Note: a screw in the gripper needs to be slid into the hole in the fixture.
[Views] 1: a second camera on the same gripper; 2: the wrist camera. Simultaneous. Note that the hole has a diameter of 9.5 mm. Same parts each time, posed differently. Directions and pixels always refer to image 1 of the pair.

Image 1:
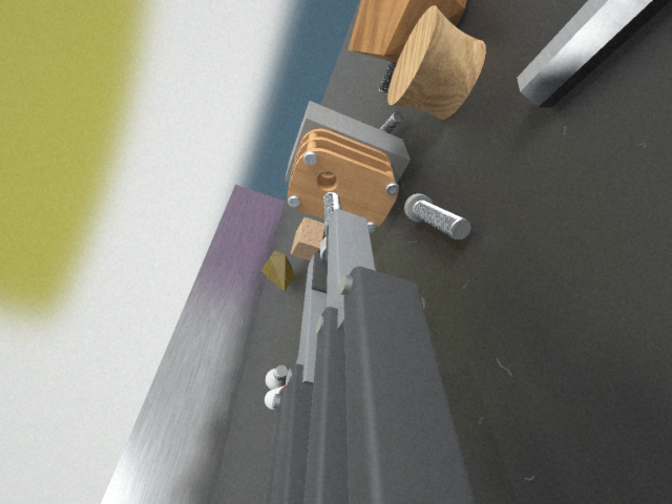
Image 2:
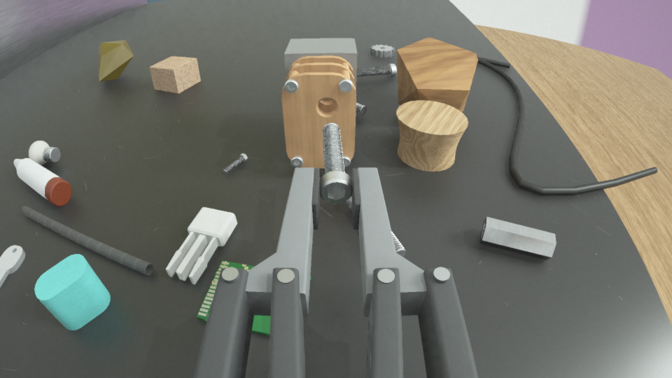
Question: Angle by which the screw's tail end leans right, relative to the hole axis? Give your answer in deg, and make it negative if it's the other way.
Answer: 3

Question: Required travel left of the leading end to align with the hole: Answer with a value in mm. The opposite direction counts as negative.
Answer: 2.2

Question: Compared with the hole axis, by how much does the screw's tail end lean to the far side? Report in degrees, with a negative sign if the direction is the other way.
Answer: -2
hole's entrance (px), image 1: [327, 181]

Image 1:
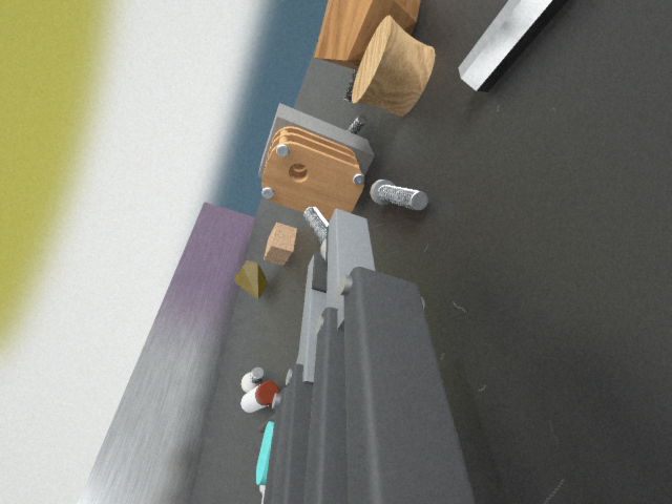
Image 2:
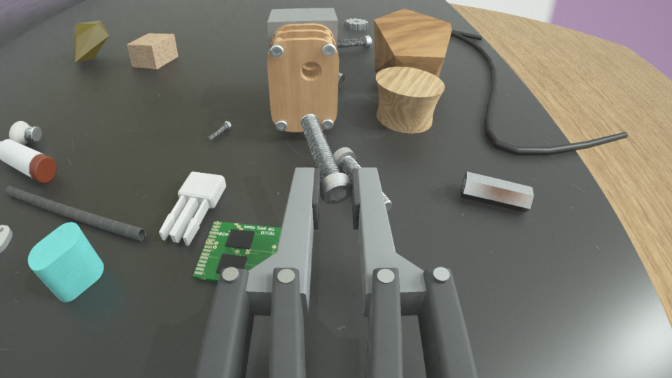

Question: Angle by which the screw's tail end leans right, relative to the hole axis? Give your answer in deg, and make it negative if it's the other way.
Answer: 13

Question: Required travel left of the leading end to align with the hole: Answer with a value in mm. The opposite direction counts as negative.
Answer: 5.9

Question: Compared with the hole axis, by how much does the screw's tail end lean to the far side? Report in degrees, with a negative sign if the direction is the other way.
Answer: -9
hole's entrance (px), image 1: [299, 172]

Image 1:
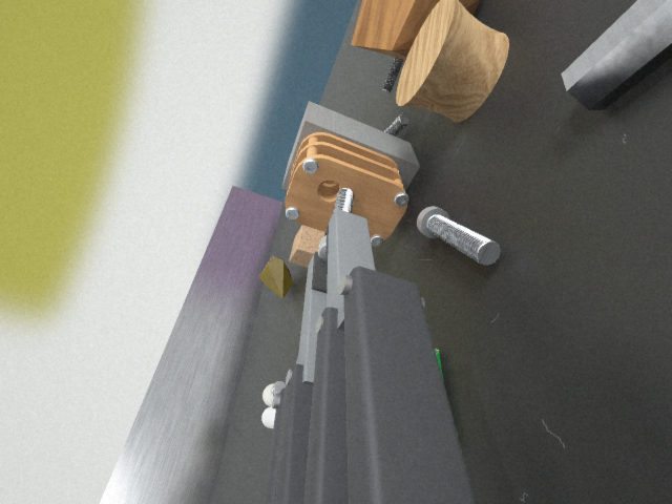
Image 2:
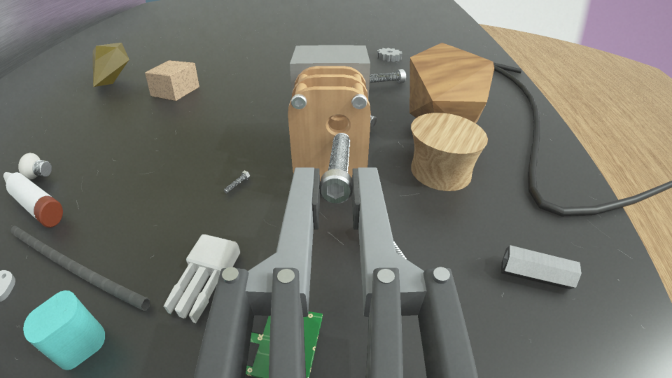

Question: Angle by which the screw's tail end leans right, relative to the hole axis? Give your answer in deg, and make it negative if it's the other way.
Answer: -8

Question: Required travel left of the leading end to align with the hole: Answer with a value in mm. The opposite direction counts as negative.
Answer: 7.7

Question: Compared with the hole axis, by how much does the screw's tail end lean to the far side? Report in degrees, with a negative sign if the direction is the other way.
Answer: 1
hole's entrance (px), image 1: [329, 191]

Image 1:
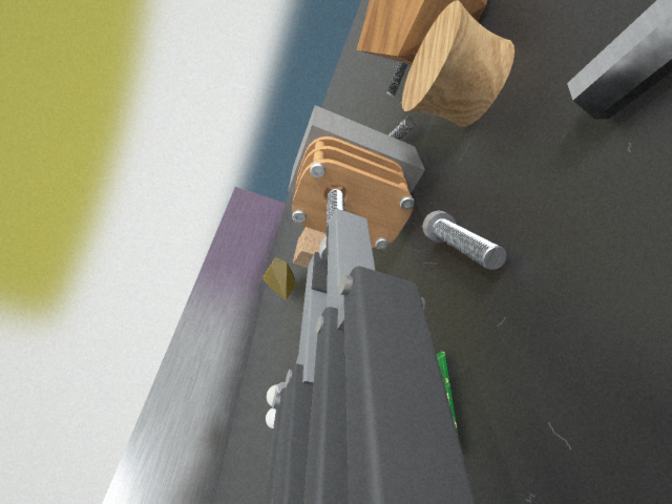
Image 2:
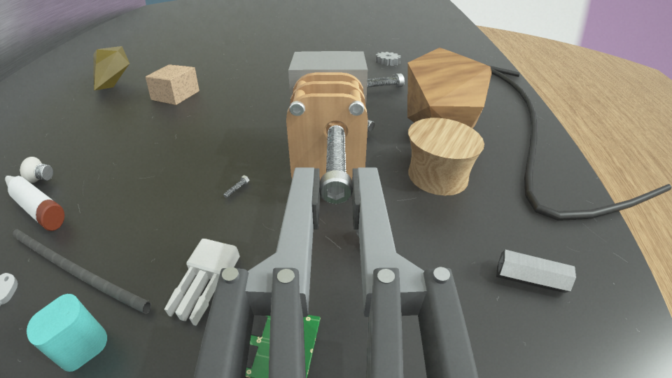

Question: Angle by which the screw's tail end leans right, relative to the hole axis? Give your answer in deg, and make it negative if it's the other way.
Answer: 0

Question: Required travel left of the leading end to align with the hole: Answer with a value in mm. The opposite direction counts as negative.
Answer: 0.0

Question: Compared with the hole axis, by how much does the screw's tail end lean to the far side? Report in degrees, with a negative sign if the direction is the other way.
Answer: 0
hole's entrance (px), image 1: [335, 195]

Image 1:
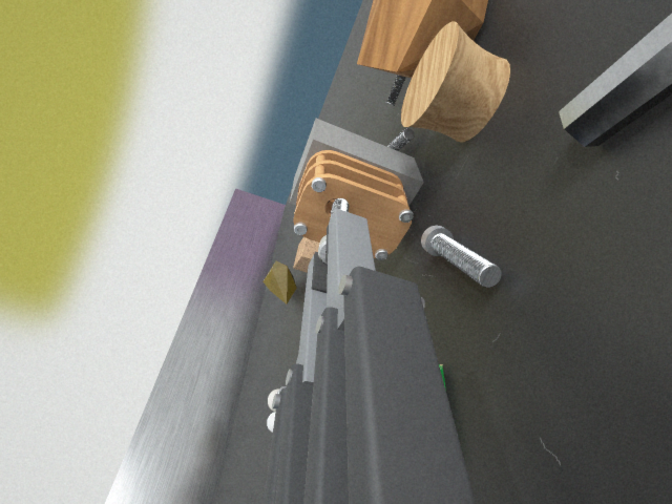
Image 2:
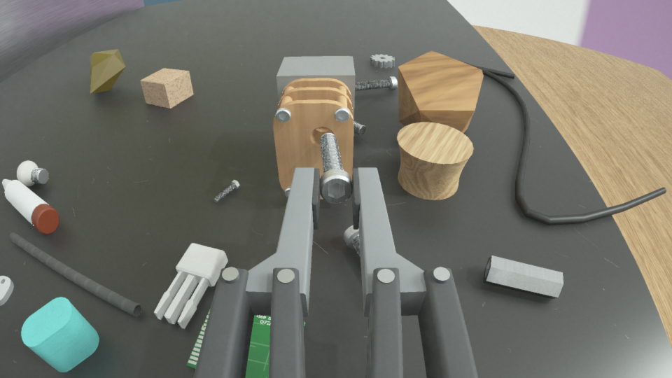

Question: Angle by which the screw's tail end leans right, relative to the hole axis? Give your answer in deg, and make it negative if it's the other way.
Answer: -4

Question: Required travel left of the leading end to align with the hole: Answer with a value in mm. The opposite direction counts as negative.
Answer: 2.1

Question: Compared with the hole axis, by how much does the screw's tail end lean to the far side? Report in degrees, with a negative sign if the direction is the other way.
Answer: -7
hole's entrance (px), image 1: [336, 208]

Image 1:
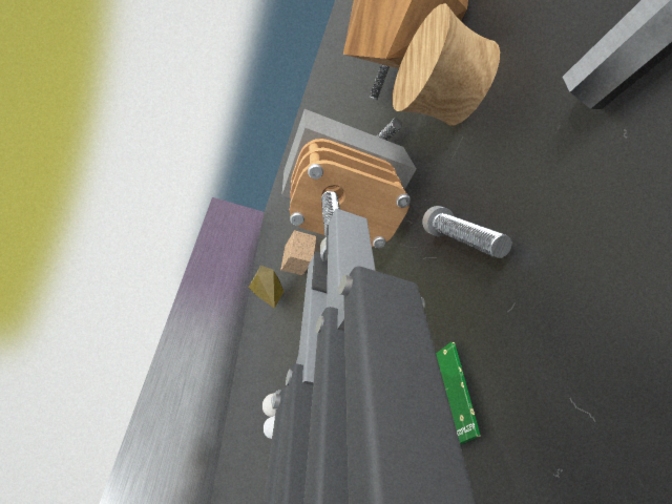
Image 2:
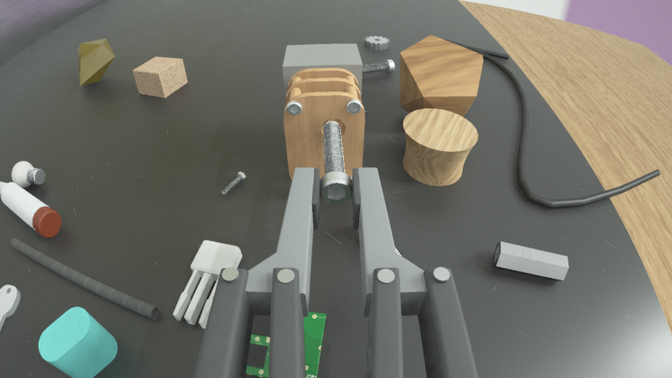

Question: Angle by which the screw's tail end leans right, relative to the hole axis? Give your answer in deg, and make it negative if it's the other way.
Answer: 0

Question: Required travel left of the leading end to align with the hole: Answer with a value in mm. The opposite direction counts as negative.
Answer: -2.0

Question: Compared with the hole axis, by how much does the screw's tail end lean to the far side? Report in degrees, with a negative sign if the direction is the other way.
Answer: 0
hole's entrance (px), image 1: [333, 195]
